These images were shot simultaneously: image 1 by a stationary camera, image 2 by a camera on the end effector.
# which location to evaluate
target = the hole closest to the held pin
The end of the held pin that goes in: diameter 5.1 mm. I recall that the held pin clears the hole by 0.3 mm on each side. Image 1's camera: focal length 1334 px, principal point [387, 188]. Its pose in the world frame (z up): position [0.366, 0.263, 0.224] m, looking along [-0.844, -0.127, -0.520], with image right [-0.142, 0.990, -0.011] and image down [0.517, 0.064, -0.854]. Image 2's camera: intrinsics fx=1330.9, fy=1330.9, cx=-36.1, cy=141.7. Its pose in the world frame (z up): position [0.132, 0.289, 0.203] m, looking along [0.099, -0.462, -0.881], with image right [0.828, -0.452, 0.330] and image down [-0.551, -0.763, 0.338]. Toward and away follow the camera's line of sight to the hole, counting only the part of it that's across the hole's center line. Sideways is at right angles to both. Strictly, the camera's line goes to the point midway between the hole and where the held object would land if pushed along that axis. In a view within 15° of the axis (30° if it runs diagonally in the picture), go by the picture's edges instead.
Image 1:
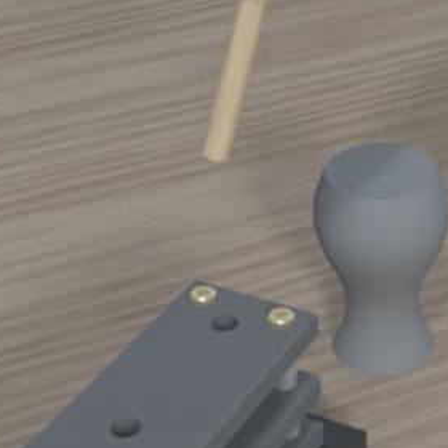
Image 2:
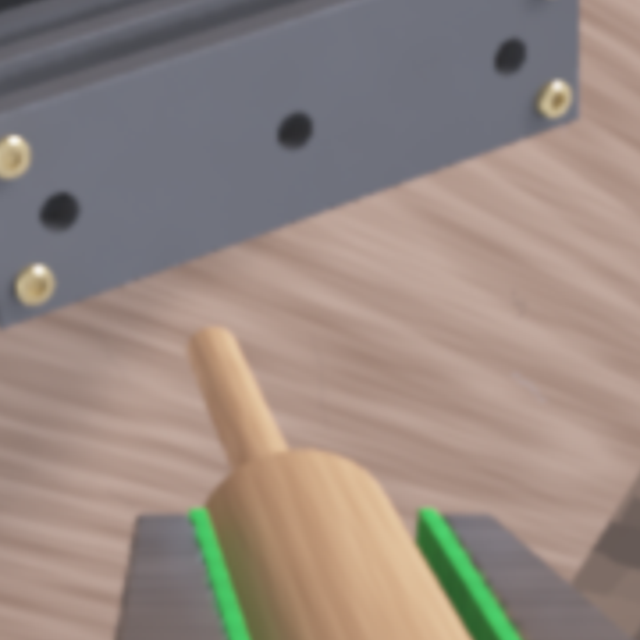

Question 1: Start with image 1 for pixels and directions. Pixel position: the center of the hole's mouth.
[224, 323]

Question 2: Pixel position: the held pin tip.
[214, 159]

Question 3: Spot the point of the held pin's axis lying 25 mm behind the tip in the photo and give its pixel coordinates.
[245, 34]

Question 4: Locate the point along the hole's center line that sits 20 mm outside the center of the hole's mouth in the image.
[217, 241]

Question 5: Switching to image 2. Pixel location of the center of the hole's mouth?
[59, 212]

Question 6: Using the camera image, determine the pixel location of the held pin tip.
[210, 347]

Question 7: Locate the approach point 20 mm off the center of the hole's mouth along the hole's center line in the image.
[128, 279]

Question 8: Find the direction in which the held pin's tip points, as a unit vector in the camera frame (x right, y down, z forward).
[0.00, -0.26, 0.97]

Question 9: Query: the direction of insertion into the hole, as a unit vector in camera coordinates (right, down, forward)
[-0.33, -0.34, 0.88]

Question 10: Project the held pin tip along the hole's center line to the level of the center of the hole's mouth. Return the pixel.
[60, 203]

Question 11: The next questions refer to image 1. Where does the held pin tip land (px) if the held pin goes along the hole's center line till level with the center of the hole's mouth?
[229, 325]

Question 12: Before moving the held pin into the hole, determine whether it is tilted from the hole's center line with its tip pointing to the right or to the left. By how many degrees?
left, 18°

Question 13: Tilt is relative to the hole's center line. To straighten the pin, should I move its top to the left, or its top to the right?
Top to the left

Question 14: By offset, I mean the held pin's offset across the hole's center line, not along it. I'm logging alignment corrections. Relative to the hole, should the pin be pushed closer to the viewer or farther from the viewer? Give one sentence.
It should be pushed farther from the viewer.

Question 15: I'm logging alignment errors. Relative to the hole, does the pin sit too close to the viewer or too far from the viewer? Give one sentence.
It sits too close to the viewer.

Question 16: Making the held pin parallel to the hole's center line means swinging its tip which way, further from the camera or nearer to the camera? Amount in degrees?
further, 9°

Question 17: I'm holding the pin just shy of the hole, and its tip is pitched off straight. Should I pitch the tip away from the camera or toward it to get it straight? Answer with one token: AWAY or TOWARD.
AWAY

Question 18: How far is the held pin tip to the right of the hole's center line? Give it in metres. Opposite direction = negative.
0.001

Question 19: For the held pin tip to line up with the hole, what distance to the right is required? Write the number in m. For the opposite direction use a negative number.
-0.001

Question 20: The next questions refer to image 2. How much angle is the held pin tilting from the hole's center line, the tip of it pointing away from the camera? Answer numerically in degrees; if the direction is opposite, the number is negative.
18

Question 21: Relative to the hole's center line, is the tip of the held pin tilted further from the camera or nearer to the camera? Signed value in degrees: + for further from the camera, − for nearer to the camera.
18
